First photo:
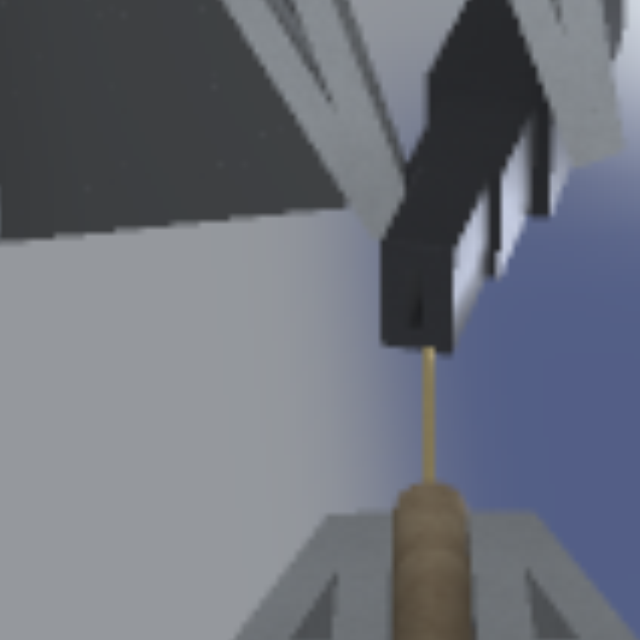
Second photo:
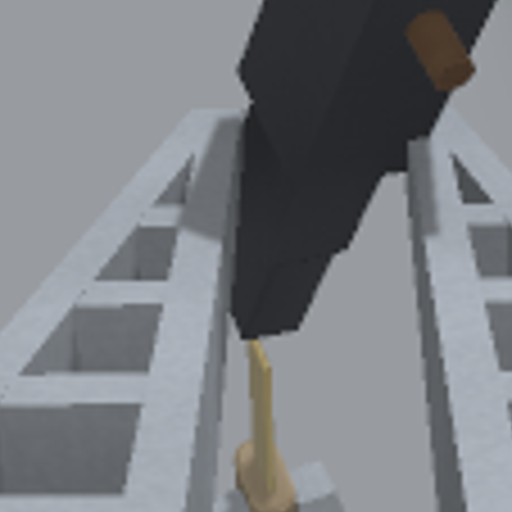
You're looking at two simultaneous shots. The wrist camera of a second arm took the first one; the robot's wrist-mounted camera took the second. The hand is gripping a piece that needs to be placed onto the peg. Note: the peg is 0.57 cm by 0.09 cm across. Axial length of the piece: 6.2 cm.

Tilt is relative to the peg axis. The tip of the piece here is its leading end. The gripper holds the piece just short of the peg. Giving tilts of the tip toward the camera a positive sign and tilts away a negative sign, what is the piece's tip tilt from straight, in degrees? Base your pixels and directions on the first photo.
-6.7°
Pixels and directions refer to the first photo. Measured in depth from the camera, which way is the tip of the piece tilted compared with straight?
Away from the camera
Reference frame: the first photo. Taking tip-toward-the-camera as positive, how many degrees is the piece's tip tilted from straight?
-6.7 degrees
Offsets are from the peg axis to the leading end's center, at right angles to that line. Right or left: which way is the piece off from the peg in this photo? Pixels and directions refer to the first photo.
It's off to the left.
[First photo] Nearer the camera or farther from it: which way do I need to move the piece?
Farther from it.
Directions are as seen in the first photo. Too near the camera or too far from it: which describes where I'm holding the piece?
Too near the camera.
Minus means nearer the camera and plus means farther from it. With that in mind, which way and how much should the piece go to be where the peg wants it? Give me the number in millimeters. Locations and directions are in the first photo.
+1.0 mm
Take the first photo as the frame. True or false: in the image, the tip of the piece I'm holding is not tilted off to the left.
False
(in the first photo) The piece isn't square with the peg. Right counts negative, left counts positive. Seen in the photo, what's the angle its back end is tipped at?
-15.5°
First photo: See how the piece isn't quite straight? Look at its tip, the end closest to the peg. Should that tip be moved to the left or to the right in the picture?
Right
